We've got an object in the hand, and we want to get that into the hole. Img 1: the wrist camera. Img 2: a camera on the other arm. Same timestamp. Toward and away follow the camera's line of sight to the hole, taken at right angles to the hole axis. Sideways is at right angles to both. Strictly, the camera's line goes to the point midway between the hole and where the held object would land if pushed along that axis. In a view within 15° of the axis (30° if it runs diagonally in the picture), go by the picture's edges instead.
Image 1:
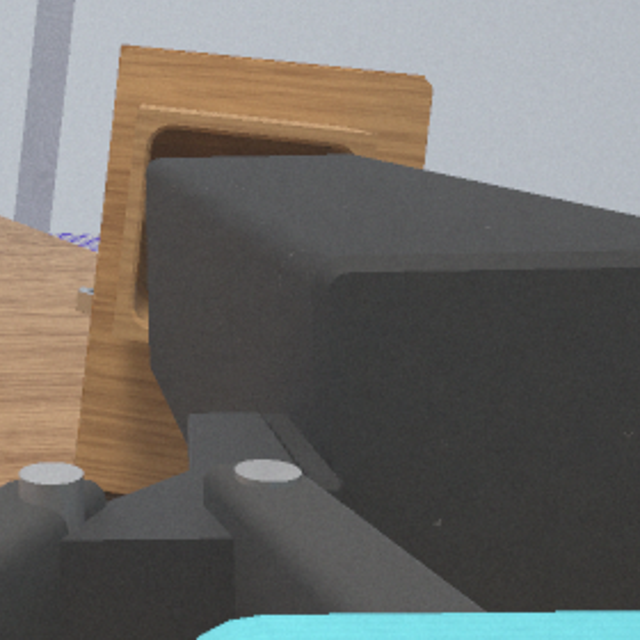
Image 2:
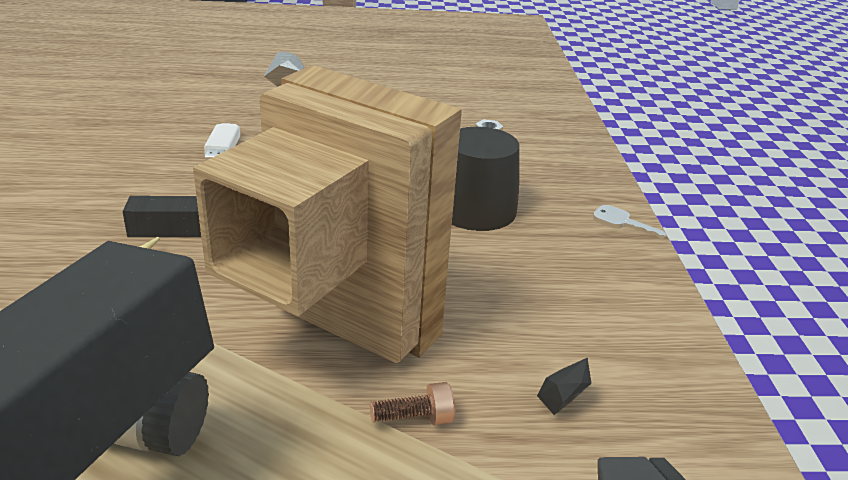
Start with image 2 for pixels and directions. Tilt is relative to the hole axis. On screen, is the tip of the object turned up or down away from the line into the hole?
up
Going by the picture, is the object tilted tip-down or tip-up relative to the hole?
tip-up
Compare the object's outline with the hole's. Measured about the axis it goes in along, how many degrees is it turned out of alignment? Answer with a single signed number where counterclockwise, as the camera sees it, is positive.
+7.5 degrees
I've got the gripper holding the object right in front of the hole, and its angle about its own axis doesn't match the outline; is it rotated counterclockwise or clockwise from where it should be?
It's rotated 7.5° counterclockwise from where it should be.
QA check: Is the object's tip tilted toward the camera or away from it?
The tip is tilted 6.3° away from the camera.
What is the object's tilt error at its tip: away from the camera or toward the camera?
The tip is off by 6.3° away from the camera.
